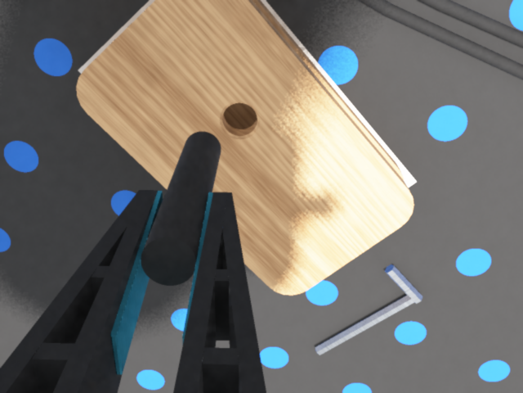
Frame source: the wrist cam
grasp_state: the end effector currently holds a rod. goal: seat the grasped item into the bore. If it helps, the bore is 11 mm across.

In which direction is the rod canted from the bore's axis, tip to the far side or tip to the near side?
far side
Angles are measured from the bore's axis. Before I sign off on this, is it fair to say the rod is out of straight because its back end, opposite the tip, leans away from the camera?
No
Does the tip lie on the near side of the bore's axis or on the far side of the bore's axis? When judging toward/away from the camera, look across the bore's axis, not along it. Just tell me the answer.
near side
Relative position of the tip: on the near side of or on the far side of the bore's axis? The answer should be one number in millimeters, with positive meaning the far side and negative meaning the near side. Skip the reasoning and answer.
-3.6
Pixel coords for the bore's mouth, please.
(239, 120)
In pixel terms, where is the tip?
(202, 148)
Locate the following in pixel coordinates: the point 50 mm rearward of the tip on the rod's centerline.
(174, 242)
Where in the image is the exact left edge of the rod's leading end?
(184, 145)
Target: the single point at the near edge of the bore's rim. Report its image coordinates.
(243, 104)
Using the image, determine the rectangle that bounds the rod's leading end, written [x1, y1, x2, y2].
[184, 131, 221, 166]
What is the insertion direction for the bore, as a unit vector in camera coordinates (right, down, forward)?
[0.02, -0.46, 0.89]
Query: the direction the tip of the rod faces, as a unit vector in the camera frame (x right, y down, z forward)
[0.01, -0.41, 0.91]
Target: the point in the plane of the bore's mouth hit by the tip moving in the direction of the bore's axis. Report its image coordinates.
(214, 104)
